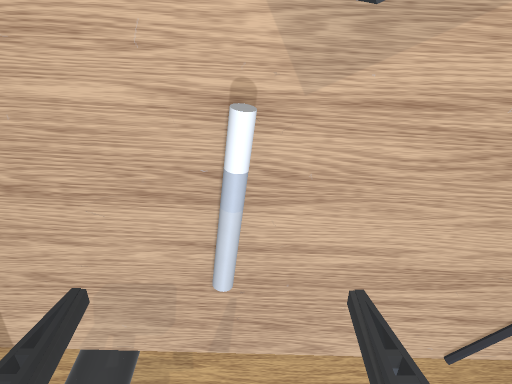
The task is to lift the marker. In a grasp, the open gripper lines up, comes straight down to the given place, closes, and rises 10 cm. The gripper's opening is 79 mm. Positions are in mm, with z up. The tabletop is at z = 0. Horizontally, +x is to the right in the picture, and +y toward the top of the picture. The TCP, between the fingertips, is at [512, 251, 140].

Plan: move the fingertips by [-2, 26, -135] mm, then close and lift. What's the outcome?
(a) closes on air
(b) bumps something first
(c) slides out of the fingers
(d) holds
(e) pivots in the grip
a

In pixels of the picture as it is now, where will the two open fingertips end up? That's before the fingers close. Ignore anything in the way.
[164, 93] and [298, 95]

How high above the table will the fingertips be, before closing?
4 mm

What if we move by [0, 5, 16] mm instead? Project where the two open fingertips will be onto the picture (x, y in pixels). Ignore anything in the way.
[61, 323] and [363, 325]

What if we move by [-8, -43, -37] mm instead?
[123, 304] and [299, 304]

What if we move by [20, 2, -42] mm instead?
[178, 214] and [374, 215]

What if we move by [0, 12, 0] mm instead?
[79, 264] and [352, 266]

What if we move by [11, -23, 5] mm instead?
[132, 358] and [376, 359]

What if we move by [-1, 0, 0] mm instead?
[85, 295] and [344, 296]

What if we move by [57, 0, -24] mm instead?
[271, 245] and [488, 246]

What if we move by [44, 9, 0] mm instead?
[232, 271] and [501, 272]
